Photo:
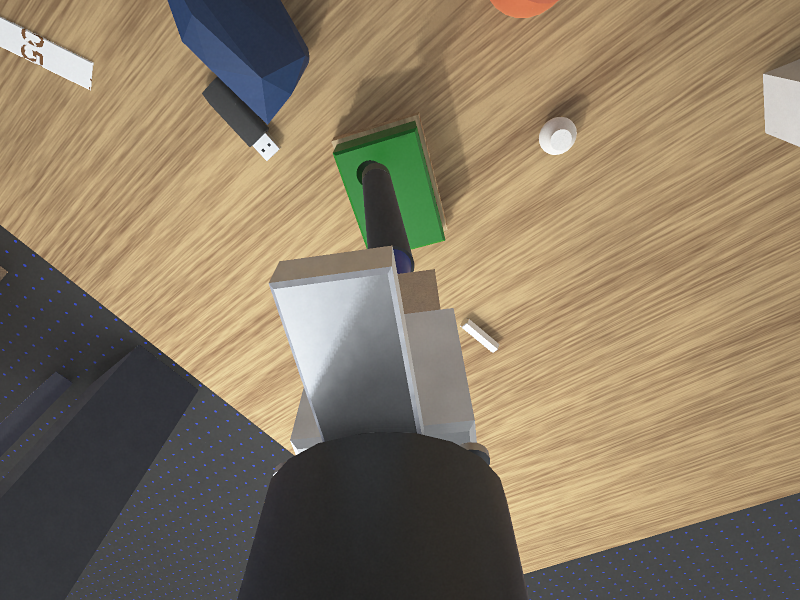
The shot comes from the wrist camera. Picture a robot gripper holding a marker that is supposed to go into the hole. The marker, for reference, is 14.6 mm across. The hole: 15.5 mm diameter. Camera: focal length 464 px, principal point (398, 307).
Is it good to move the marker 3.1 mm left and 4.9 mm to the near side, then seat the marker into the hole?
No. That move goes the wrong way. Swing the marker's back end 5 deg left, pivoting on its leading end. Shift the marker 3.1 mm left and 4.9 mm to the far side. Then slide it straight in.
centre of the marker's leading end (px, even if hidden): (376, 176)
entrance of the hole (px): (370, 174)
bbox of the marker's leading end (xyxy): [363, 164, 388, 188]
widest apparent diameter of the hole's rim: 28 px
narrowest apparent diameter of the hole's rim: 27 px
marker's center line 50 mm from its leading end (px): (381, 209)
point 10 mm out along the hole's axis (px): (369, 179)
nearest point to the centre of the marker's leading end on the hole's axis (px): (368, 184)
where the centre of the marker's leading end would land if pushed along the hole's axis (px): (377, 166)
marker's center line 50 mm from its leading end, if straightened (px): (371, 210)
